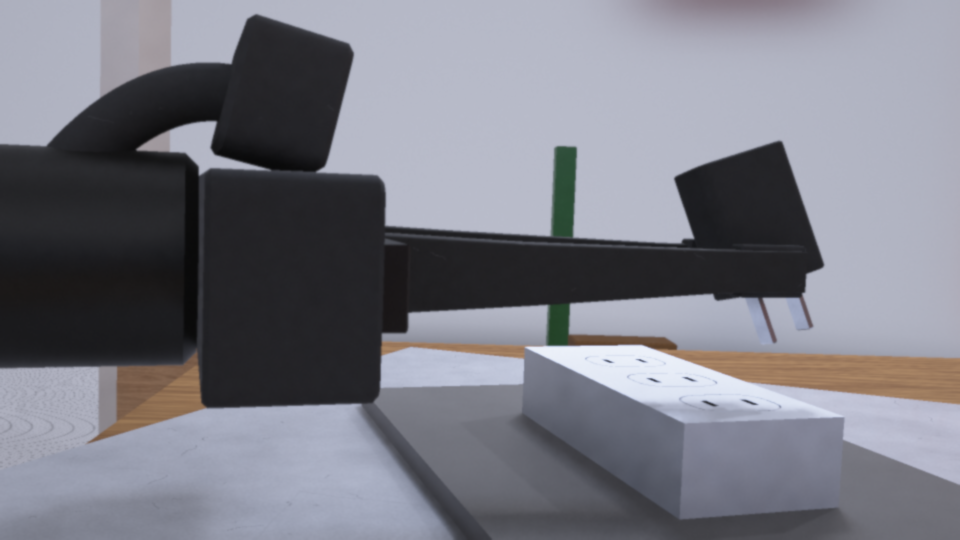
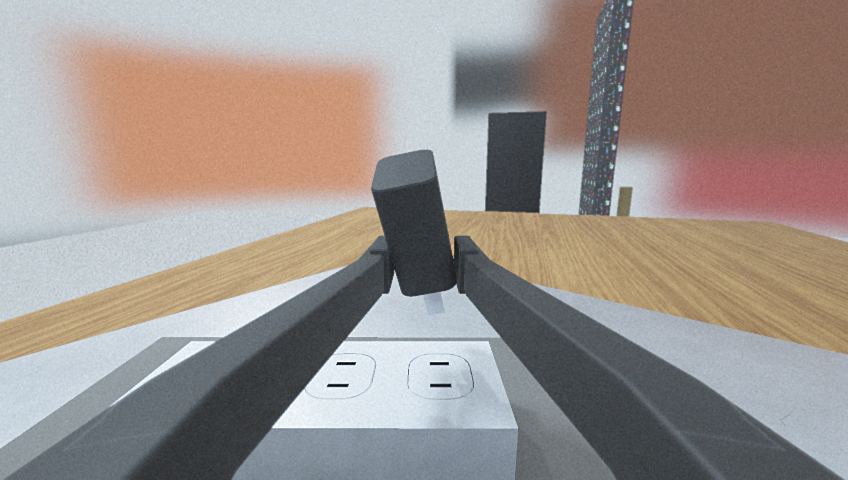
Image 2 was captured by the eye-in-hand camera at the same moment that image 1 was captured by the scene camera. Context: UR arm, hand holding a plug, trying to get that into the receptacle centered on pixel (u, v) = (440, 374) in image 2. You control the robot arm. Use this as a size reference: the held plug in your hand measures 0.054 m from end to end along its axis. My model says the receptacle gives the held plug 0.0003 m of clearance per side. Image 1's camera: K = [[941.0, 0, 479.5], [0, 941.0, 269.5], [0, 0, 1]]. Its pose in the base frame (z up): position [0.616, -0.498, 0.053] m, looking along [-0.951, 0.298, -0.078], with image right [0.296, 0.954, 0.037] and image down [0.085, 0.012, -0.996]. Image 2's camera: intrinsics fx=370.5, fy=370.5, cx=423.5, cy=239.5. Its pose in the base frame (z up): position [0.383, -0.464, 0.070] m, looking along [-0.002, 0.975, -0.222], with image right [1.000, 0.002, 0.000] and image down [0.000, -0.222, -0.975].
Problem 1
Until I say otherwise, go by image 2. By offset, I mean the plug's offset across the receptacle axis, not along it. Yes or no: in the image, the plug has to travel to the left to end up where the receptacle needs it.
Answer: No
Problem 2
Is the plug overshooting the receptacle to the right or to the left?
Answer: left
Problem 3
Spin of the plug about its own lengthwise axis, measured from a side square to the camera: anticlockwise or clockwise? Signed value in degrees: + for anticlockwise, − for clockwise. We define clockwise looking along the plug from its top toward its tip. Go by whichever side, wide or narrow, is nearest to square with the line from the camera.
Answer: -5
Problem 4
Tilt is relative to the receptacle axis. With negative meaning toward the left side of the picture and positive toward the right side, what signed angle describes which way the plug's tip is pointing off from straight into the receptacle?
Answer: +11°
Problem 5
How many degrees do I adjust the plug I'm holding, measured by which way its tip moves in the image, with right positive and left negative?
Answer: -11°
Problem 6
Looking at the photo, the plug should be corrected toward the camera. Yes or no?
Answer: Yes
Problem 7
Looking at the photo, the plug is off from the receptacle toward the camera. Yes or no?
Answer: No
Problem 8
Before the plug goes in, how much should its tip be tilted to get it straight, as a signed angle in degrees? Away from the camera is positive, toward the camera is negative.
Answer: -19°
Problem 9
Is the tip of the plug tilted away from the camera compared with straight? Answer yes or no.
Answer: yes
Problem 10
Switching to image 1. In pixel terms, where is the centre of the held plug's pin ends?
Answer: (787, 336)
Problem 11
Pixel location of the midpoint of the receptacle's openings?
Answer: (729, 402)
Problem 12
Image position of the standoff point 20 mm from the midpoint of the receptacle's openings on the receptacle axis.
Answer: (733, 332)
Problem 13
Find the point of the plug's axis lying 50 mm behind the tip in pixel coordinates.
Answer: (731, 171)
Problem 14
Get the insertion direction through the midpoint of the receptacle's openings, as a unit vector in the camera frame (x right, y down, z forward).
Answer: [-0.04, 1.00, 0.08]
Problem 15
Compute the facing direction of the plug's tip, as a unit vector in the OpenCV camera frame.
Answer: [0.32, 0.95, -0.02]
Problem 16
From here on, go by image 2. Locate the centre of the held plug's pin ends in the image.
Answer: (435, 302)
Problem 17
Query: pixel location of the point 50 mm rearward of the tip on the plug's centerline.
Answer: (406, 179)
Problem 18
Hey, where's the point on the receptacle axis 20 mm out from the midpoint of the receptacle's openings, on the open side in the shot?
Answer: (440, 319)
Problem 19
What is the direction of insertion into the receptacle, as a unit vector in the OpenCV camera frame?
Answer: [0.00, 0.98, 0.22]
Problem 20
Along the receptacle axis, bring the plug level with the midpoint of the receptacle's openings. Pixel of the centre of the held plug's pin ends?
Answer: (435, 346)
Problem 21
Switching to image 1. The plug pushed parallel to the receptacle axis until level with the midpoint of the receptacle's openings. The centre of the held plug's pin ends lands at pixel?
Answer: (783, 400)
